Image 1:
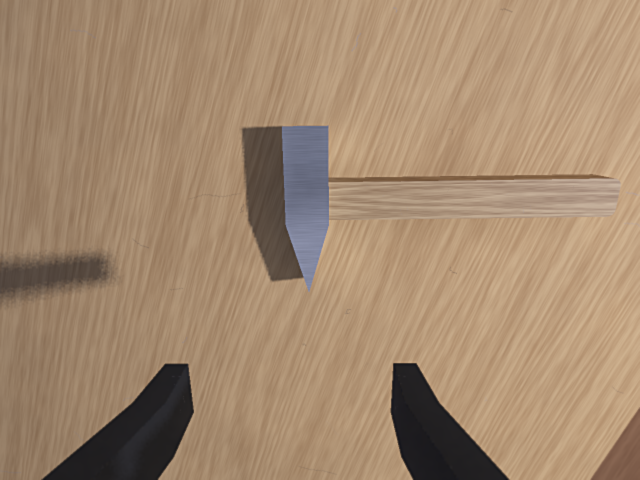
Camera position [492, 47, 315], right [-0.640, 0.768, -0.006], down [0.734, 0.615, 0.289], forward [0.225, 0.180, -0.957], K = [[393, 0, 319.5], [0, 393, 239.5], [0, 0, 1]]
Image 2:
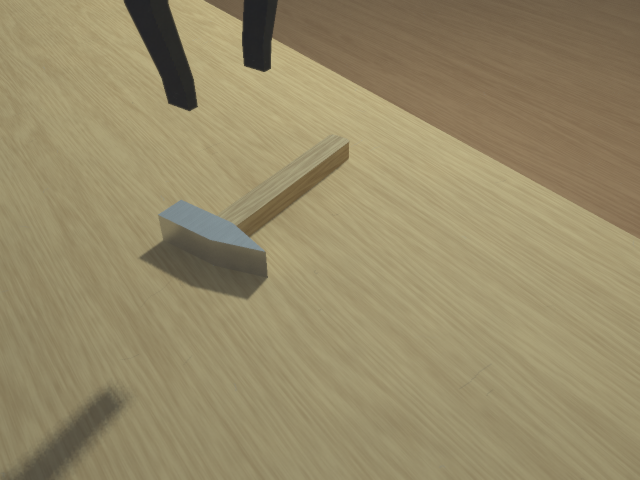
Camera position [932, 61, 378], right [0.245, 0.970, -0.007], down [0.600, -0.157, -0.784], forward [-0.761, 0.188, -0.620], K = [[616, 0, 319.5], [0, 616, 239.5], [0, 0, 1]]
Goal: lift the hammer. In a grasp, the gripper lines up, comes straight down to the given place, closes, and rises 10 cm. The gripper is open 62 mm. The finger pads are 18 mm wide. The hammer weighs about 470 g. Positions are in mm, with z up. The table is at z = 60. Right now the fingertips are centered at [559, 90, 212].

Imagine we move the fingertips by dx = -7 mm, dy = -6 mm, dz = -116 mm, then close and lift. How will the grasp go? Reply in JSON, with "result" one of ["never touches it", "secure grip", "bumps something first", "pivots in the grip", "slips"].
{"result": "never touches it"}

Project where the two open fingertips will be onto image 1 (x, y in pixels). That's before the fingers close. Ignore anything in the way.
[252, 245] and [358, 245]

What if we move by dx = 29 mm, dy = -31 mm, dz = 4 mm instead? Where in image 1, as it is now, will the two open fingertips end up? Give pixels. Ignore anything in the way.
[48, 404] and [253, 404]

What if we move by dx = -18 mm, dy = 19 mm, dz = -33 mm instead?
[286, 329] and [446, 329]

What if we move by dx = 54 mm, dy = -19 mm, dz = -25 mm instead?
[93, 410] and [250, 410]

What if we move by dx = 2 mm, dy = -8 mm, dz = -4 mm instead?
[172, 370] and [368, 370]
